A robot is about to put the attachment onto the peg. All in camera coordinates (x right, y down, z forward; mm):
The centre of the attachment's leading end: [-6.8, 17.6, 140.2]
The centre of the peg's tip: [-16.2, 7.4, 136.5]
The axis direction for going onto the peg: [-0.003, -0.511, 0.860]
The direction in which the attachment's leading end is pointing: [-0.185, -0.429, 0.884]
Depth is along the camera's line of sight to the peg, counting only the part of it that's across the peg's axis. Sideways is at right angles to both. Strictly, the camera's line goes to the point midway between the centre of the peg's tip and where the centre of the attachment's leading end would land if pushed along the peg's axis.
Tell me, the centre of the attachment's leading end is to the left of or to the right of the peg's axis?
right
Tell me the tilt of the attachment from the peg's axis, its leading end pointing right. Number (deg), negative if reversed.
-10
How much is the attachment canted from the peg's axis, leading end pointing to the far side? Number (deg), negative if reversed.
6
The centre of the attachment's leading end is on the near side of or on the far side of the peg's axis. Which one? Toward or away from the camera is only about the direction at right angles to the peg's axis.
far side
